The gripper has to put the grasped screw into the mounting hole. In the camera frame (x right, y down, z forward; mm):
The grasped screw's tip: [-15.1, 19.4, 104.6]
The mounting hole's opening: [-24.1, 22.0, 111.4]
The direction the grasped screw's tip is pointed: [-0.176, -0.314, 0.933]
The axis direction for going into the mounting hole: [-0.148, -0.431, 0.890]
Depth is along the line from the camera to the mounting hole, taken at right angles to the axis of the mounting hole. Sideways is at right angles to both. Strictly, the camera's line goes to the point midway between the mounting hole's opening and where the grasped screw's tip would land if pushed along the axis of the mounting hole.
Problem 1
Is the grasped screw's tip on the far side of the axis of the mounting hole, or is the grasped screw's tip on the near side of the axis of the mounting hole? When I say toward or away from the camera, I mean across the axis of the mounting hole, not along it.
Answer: Near side
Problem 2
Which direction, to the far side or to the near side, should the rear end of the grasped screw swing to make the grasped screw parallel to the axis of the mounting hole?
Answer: Far side
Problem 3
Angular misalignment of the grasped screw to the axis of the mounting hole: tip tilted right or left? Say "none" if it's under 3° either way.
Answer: none
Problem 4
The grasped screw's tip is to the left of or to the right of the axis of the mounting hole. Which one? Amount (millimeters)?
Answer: 7.6 mm right
